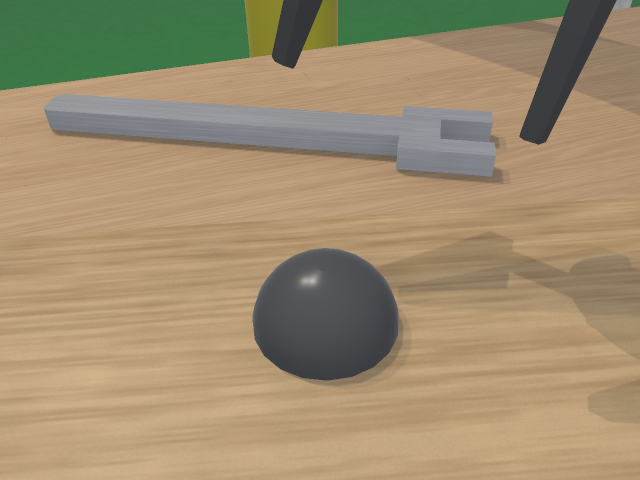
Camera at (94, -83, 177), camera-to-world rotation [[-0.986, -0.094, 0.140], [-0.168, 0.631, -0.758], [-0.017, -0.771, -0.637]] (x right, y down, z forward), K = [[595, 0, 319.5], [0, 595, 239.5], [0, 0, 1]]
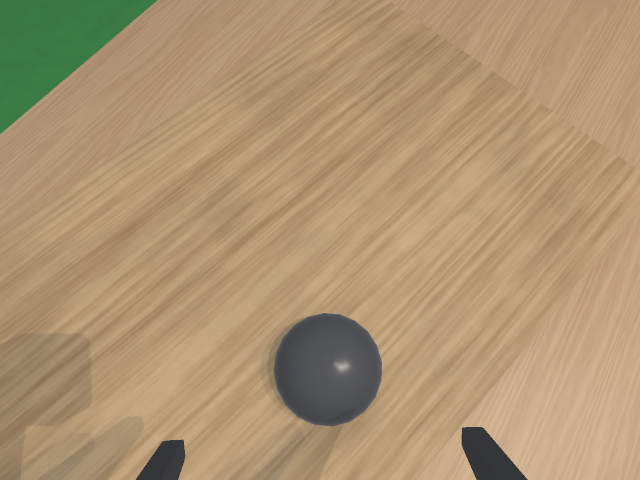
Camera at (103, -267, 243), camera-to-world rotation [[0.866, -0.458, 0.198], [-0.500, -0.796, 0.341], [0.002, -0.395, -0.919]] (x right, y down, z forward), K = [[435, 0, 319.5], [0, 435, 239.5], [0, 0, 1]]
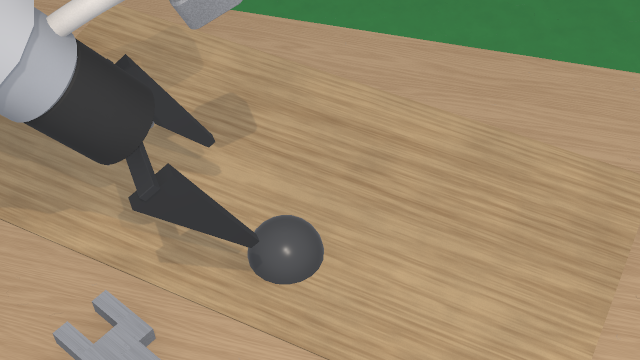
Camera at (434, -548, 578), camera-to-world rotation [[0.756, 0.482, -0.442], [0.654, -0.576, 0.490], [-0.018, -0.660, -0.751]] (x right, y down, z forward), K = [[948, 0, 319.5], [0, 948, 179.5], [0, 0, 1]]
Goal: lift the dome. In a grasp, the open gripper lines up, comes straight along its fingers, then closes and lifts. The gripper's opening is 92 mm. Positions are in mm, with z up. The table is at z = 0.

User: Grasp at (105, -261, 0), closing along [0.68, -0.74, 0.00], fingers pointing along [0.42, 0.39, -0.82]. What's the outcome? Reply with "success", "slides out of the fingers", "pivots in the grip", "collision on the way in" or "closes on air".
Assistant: collision on the way in
